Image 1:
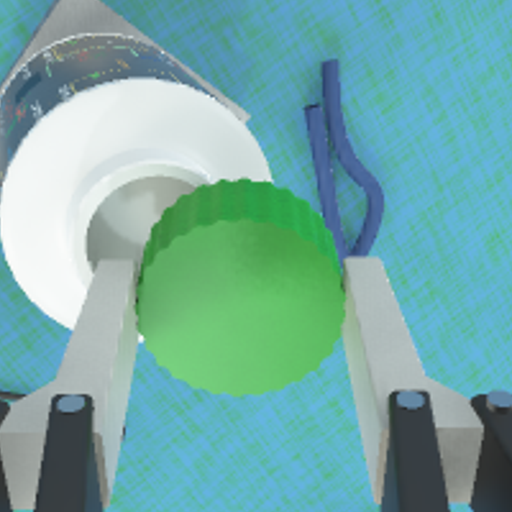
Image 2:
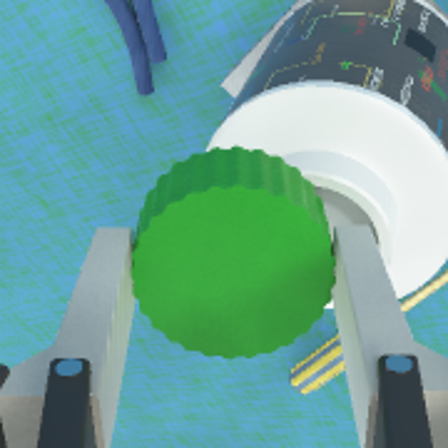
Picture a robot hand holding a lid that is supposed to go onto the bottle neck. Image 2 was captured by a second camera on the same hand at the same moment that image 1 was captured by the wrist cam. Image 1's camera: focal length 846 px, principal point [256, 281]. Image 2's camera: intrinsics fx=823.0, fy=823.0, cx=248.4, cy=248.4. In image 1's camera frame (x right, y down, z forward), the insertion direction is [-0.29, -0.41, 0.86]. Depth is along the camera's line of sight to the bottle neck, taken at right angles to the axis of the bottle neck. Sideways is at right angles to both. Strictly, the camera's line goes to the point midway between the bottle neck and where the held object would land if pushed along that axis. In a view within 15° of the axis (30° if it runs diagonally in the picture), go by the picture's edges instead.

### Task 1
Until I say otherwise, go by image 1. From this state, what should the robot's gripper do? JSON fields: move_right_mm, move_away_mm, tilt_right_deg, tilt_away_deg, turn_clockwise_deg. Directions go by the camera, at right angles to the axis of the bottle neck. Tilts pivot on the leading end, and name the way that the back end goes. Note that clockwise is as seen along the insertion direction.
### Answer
{"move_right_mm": -14.1, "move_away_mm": -13.1, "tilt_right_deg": 17, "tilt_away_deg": 2, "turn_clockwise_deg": 0}
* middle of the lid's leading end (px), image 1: [240, 267]
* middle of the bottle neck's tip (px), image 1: [155, 242]
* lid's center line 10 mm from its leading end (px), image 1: [240, 289]
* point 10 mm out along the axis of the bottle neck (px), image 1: [163, 258]
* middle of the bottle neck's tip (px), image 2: [313, 241]
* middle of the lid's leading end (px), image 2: [233, 233]
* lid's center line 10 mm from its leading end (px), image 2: [233, 254]
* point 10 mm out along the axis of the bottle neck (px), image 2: [305, 265]
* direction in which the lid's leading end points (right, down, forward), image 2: [-0.02, -0.52, 0.86]
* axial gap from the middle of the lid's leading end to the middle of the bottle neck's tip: 9 mm
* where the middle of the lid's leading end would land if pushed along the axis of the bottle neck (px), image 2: [242, 213]
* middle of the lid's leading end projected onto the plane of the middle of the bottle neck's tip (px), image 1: [230, 253]
